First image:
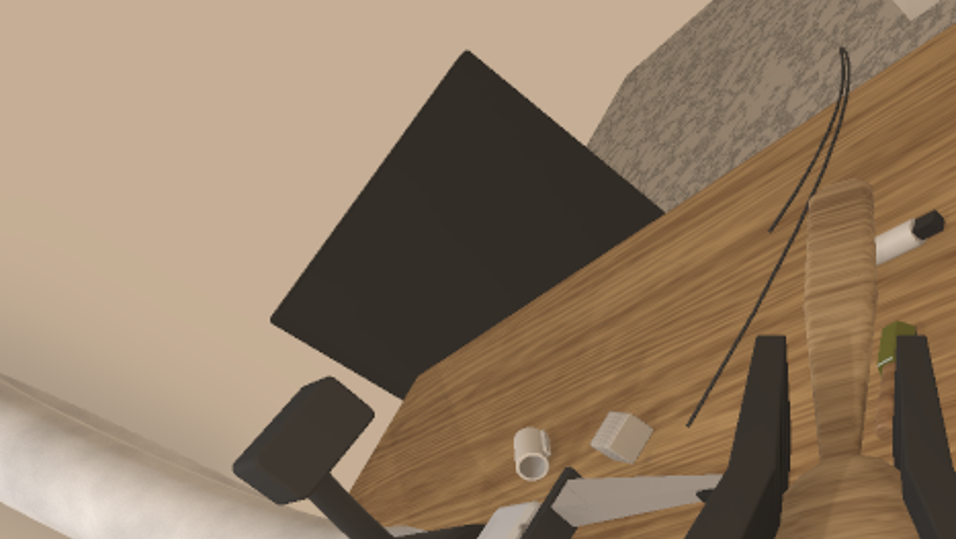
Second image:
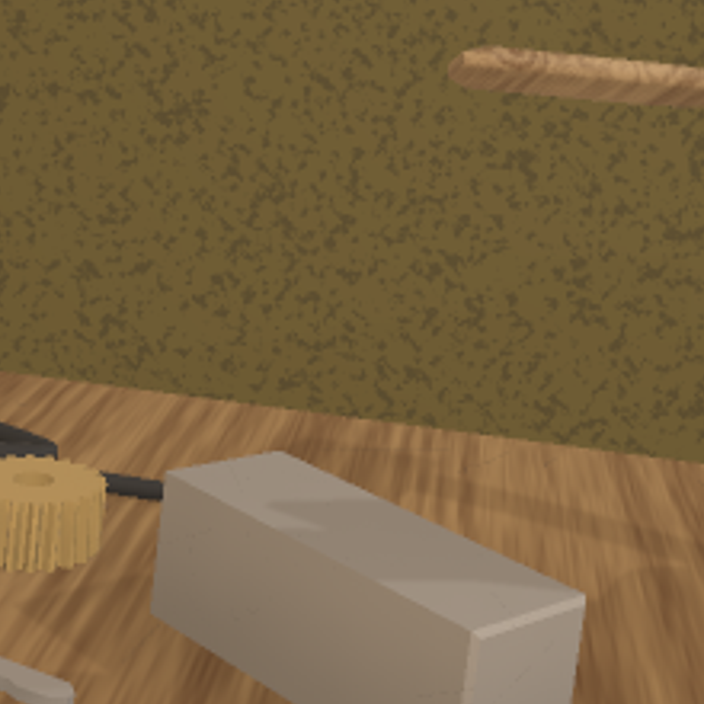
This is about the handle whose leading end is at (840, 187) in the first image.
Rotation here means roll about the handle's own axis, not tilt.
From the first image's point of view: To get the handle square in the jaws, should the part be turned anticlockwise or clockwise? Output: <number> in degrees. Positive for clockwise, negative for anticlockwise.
18
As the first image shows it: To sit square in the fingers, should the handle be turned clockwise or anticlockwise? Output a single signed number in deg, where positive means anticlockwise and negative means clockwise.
-18
